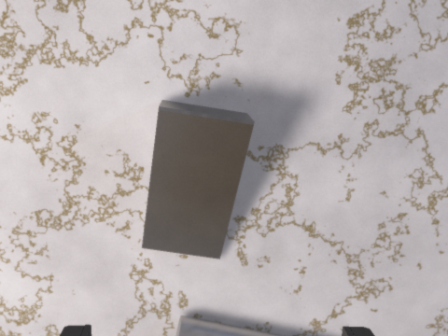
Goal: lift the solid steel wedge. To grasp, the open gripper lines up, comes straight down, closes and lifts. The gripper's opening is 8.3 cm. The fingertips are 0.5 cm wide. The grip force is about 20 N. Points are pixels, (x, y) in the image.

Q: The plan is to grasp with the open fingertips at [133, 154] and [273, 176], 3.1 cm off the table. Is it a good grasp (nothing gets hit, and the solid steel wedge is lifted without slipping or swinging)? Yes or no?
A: No
